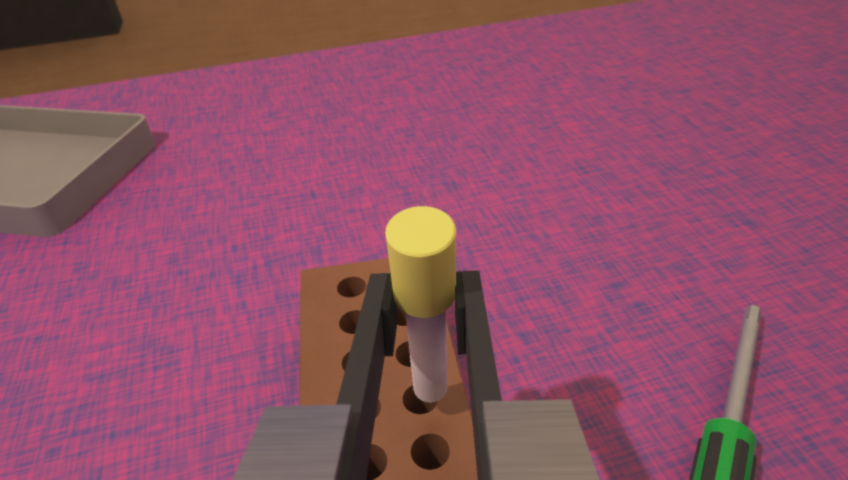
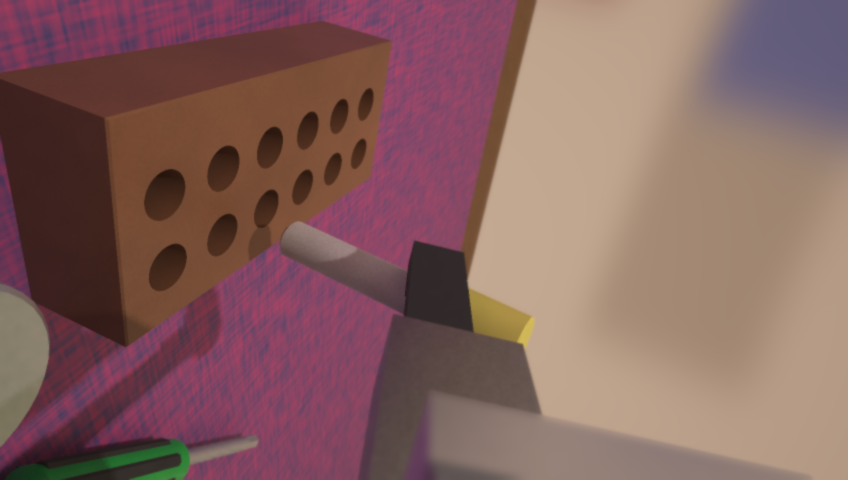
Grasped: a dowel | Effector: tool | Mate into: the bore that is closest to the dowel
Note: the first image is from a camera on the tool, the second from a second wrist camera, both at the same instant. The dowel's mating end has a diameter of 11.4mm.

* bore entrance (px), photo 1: (420, 398)
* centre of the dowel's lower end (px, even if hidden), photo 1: (430, 388)
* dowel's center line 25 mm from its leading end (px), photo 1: (428, 347)
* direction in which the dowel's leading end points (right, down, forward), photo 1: [0.04, 0.69, 0.73]
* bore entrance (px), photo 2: (266, 208)
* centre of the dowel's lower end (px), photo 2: (289, 237)
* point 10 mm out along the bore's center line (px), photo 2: (294, 219)
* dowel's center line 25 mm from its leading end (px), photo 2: (357, 269)
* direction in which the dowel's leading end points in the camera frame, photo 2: [-0.86, -0.37, 0.34]
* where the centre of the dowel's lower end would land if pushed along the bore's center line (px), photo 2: (256, 223)
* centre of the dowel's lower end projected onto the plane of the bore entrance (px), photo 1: (431, 409)
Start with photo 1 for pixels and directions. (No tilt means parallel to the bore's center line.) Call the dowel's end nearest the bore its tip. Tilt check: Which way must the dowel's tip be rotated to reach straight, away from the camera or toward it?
The tip must be rotated 7° toward the camera.
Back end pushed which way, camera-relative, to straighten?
Away from the camera.
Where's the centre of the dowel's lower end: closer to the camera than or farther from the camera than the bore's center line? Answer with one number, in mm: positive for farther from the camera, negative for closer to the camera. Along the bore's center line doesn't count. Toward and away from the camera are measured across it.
-4.7
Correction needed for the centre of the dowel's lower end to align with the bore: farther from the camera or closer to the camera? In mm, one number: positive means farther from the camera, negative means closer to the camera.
4.7
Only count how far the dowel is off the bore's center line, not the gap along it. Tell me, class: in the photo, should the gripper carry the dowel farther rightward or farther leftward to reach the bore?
It should carry it farther leftward.
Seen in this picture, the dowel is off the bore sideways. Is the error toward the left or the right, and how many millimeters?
Toward the right, 3.7 mm
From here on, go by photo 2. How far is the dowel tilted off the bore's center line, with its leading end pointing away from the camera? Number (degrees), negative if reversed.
6
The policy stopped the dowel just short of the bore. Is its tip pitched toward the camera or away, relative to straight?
Its tip is pitched away from the camera.
